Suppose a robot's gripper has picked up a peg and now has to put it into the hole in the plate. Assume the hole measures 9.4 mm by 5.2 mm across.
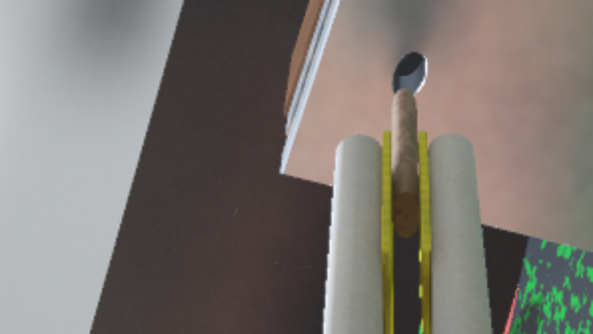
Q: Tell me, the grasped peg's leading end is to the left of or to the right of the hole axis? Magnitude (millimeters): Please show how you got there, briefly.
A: Tip at x=404, y=109, hole at x=409, y=75
Gap along the axis ≈ 6.4 mm
Pushed straight in, it lands at x=404, y=88
Its miss has a component of 5.5 px left
Scale that way ≈ 5.86 px/mm
Offset = 5.5 / 5.86 = 0.9 mm
=> 0.9 mm left
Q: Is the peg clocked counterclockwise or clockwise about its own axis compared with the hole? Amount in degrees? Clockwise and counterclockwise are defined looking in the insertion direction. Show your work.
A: Across its tip, its midline runs from x=392, y=109 to x=416, y=109
Matched to the hole, that would run from x=392, y=106 to x=416, y=112
So it's rolled about 18° counterclockwise
=> 18 deg counterclockwise
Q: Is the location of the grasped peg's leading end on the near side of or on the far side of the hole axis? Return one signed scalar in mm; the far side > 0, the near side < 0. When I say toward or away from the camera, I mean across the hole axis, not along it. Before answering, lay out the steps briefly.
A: Tip at x=404, y=109, hole at x=409, y=75
Gap along the axis ≈ 6.4 mm
Pushed straight in, it lands at x=404, y=88
Its miss has a component of 12.8 px to the far side
Scale that way ≈ 5.03 px/mm
Offset = 12.8 / 5.03 = 2.5 mm
=> +2.5
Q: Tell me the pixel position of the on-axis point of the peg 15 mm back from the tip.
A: x=405, y=162
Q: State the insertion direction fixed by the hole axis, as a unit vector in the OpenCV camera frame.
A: [0.00, -0.40, 0.91]
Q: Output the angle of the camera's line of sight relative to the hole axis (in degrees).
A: 32
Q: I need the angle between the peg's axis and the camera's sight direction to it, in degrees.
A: 33
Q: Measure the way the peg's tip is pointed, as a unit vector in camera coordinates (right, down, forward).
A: [0.00, -0.40, 0.91]
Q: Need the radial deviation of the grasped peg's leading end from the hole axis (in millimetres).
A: 2.7
